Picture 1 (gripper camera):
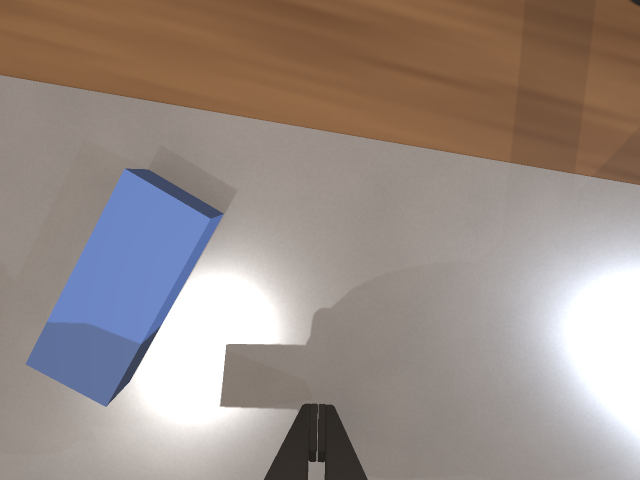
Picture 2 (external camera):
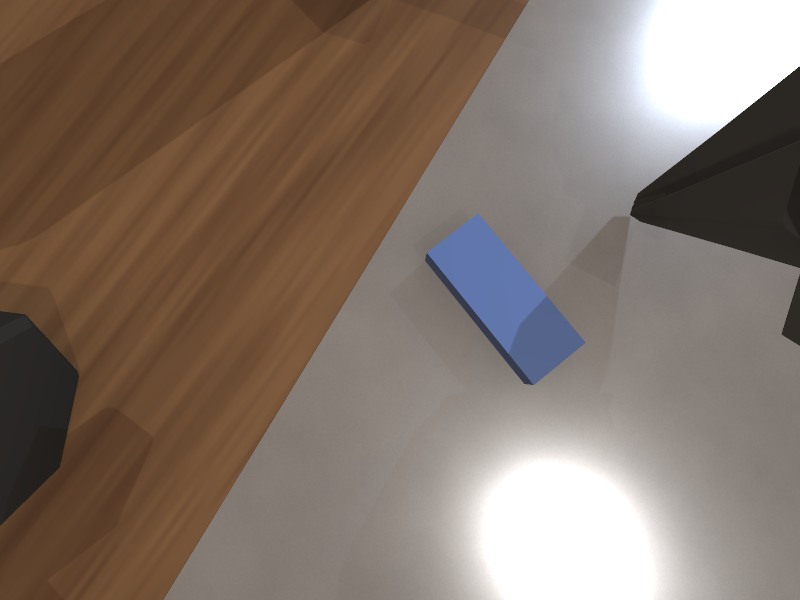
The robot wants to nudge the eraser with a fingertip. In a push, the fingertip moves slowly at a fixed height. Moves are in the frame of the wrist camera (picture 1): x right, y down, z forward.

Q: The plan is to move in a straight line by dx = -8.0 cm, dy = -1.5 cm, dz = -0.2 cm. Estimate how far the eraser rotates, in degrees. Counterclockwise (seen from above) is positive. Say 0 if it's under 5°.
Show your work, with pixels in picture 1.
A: The push goes from [318, 409] to [39, 360].
In picture 1, it goes mostly left.
The center of mass is at [127, 286].
The push's line passes below the center of mass.
Pushing left, below the center of mass, turns it clockwise.
Answer: -34
